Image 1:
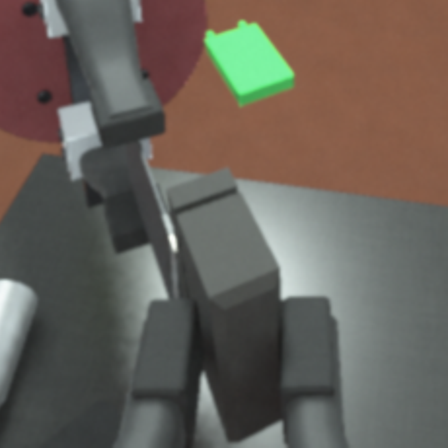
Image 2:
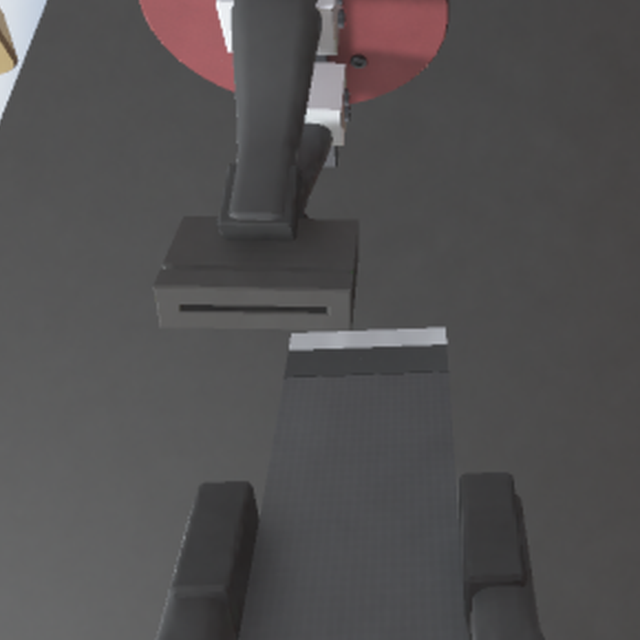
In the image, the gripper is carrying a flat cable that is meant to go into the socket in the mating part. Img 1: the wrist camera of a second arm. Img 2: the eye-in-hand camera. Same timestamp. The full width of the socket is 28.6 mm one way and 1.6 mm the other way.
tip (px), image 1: (180, 297)
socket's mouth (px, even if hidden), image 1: (206, 252)
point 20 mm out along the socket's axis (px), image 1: (175, 178)
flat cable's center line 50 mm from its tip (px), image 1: (128, 146)
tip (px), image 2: (368, 332)
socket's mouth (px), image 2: (254, 309)
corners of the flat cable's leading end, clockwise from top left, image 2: (292, 333), (444, 327), (444, 331), (293, 337)
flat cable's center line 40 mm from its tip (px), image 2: (357, 552)
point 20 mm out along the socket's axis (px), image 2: (233, 392)
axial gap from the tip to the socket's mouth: 9.8 mm
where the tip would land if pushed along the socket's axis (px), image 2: (371, 295)
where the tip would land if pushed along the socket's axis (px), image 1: (195, 338)

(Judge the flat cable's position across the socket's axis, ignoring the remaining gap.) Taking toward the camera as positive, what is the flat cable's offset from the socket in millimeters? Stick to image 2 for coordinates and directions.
7.6 mm

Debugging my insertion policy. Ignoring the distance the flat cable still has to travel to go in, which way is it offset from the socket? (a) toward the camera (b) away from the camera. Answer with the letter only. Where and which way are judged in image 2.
a

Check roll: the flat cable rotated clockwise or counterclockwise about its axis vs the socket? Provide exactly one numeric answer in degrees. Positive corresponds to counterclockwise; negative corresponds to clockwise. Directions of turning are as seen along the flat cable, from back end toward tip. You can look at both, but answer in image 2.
4

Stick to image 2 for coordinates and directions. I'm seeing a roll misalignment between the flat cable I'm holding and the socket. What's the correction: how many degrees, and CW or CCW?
4° CW

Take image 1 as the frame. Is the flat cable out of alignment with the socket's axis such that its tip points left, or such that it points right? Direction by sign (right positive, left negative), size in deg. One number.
0

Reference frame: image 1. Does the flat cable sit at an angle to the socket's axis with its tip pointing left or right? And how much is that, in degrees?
0°
